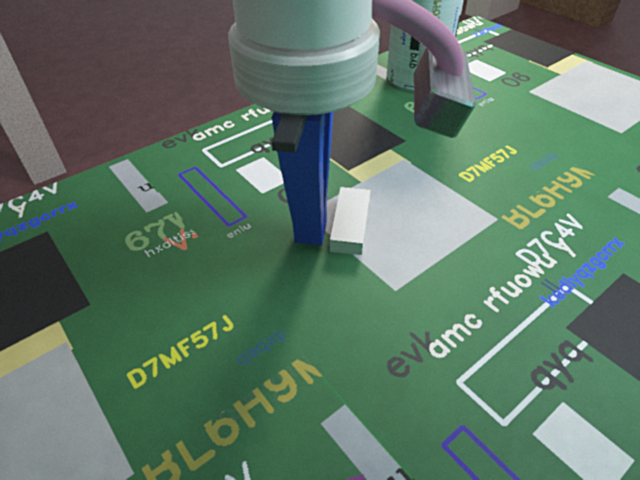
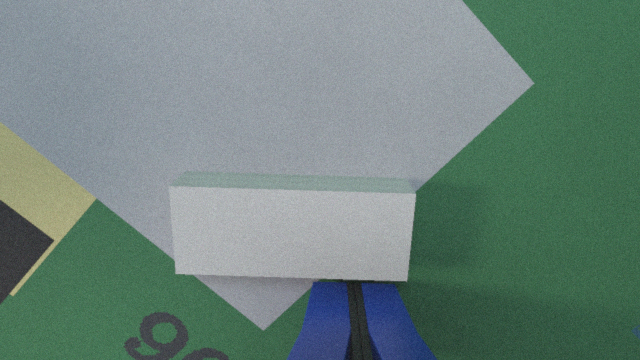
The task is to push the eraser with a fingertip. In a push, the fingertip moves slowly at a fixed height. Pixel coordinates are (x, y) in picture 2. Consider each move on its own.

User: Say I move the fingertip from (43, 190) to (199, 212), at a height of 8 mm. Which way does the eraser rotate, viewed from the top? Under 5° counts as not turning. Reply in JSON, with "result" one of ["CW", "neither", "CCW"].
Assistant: {"result": "neither"}

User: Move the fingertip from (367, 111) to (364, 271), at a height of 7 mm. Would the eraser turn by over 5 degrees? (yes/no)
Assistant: yes

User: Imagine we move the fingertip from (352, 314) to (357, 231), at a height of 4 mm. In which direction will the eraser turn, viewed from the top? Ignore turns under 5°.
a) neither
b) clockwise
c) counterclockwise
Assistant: c

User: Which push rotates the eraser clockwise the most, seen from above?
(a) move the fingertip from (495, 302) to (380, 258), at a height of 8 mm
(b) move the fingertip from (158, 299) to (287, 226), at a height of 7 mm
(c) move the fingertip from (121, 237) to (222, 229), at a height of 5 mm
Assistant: (b)

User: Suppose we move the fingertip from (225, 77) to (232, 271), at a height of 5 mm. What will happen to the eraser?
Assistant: It slides, and turns counterclockwise by about 55° (seen from above).

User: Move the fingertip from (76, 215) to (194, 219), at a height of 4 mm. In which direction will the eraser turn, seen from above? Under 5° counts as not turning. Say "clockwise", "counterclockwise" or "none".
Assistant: none

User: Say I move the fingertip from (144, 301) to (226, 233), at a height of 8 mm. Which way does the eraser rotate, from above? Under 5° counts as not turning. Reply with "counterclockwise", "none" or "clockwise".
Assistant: clockwise

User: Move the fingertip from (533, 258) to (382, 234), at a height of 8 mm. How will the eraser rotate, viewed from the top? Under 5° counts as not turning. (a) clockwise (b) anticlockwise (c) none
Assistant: c

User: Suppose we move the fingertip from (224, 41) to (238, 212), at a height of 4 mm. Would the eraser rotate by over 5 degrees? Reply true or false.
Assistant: true

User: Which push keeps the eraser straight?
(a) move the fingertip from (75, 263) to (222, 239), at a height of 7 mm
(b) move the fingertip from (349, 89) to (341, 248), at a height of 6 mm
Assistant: (a)
